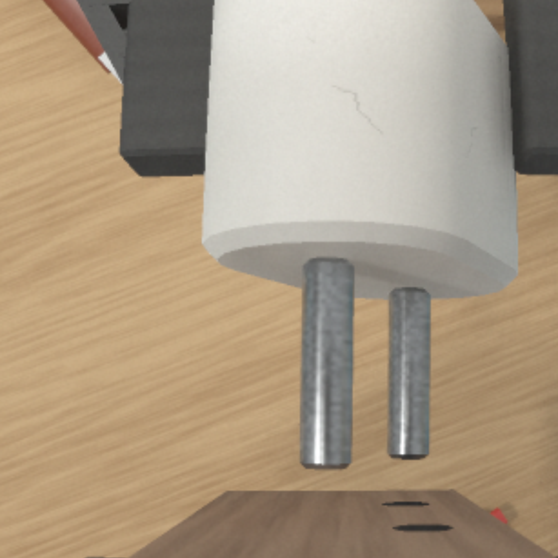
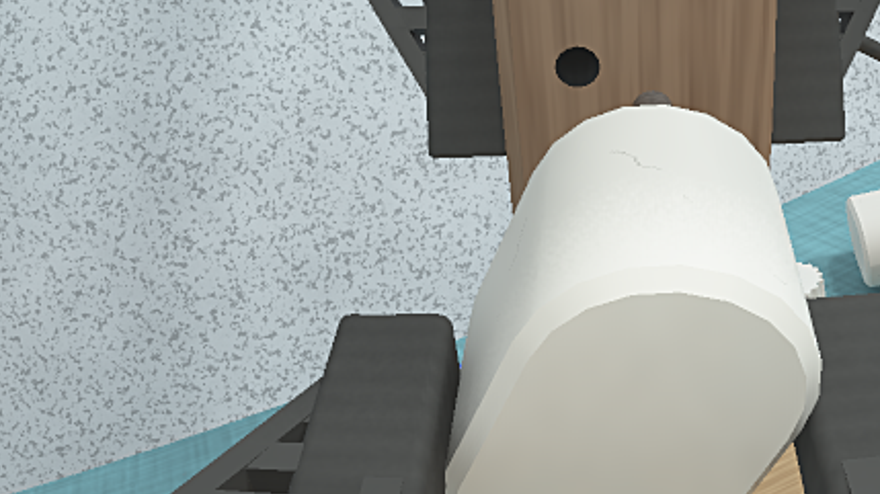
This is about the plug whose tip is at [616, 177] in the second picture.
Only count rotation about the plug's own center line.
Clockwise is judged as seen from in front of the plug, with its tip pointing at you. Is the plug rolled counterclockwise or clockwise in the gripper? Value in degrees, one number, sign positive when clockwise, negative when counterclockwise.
-25
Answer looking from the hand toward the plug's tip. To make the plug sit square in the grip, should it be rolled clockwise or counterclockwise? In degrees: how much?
counterclockwise, 25°
